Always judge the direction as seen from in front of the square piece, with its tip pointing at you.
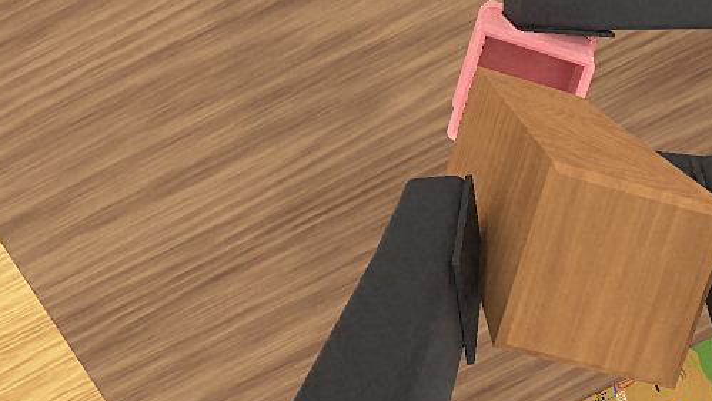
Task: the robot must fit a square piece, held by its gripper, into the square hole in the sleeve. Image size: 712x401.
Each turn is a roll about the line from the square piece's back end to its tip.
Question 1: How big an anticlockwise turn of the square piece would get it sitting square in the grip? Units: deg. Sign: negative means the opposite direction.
-22.3
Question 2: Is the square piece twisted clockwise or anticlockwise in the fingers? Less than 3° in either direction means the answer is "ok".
anticlockwise
